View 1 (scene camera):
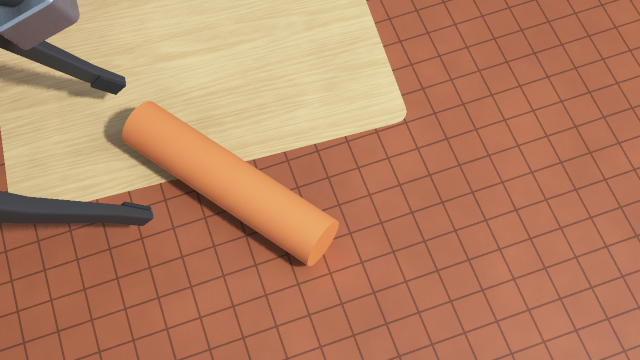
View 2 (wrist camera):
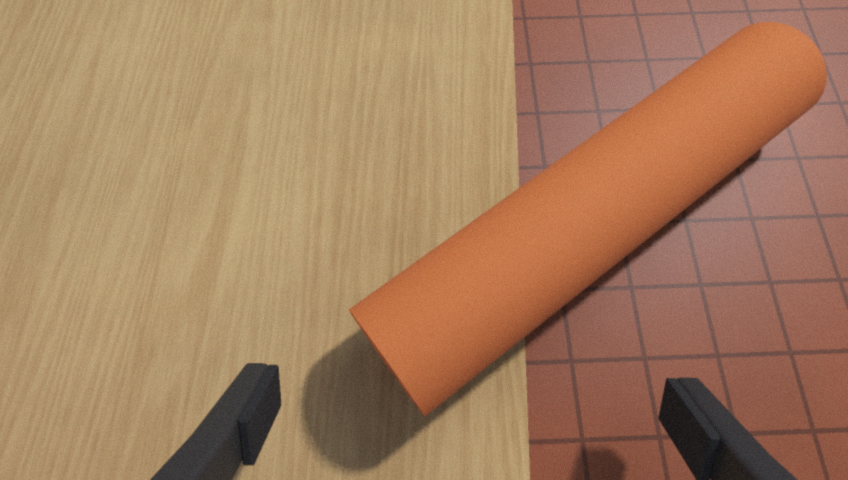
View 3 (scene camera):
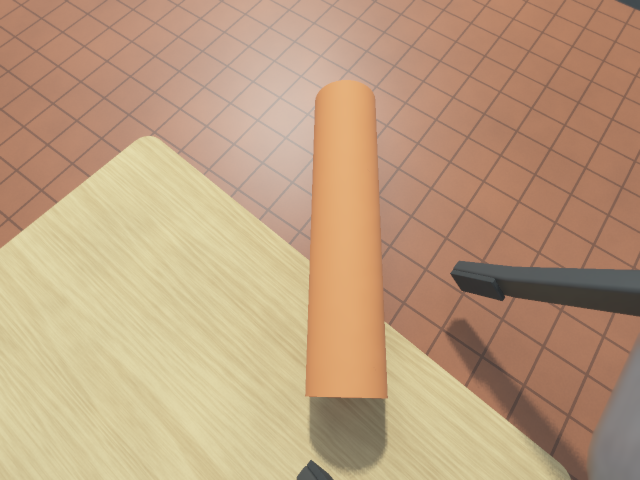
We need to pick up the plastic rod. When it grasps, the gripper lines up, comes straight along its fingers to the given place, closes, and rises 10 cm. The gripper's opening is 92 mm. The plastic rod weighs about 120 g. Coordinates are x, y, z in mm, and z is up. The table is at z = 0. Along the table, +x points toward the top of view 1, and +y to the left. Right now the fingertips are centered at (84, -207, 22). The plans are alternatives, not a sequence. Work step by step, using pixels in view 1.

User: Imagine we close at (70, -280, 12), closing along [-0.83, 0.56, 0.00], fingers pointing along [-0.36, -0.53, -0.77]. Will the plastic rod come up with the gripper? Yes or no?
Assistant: Open fingertips: (203, 228) and (286, 122)
Their height above the table: 12 mm
Way in: clear.
The fingers overlap it by 33 mm from their tips.
Width at the pads: 32 mm
Once gripped, the pads press on it head-on.
Weight: about 120 g
Center of mass: (228, 180)
The pads can hold that.
Answer: Yes

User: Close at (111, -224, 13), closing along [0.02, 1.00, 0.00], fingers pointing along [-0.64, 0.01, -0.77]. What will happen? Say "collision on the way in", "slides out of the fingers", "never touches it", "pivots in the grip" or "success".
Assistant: Open fingertips: (96, 119) and (232, 120)
Their height above the table: 13 mm
Way in: clear.
The fingers overlap it by 15 mm from their tips.
They meet a corner or a slope.
That's too steep for friction to hold.
Answer: slides out of the fingers

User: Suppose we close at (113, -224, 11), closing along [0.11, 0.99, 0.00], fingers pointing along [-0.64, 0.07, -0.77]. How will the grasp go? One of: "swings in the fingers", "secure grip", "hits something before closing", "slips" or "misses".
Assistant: Open fingertips: (98, 112) and (232, 123)
Their height above the table: 11 mm
Way in: clear.
The fingers overlap it by 12 mm from their tips.
They meet a corner or a slope.
That's too steep for friction to hold.
Answer: slips

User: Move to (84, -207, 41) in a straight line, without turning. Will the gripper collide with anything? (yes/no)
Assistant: Path of the gripper's tip: (133, 148) to (126, 133)
Height above the table: 22 mm to 41 mm
Nothing is in the way.
Answer: no

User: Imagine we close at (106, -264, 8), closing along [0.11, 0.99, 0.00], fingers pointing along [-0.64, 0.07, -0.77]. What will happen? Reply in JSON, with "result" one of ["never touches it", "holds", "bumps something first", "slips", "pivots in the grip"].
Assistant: Open fingertips: (157, 122) and (292, 133)
Their height above the table: 8 mm
Way in: a finger hits the plastic rod at (150, 101).
Answer: {"result": "bumps something first"}
